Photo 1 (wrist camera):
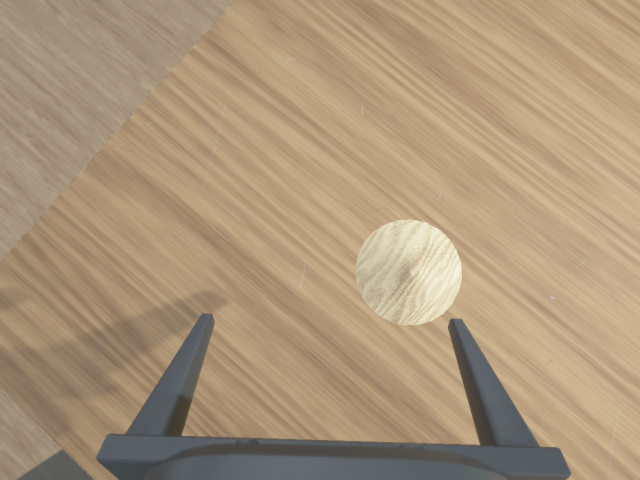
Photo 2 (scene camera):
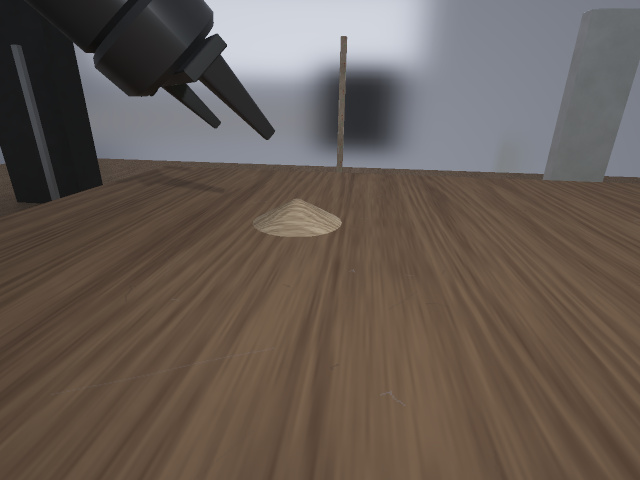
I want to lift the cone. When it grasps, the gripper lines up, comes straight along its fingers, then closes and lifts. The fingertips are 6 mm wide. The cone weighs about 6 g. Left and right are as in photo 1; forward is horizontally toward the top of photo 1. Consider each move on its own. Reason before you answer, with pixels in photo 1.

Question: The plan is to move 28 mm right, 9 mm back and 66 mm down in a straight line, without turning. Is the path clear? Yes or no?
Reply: Path of the gripper's tip: [330, 320] to [382, 320]
Height above the table: 49 mm to -16 mm
After 53 mm, a finger hits the table at [459, 327].
Answer: No

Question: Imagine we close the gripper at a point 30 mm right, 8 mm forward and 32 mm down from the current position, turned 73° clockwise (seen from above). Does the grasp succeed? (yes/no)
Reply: Open fingertips: [373, 203] and [427, 385]
Their height above the table: 18 mm
Way in: clear.
Between the pads: nothing. They close 7 mm short of it.
Answer: no
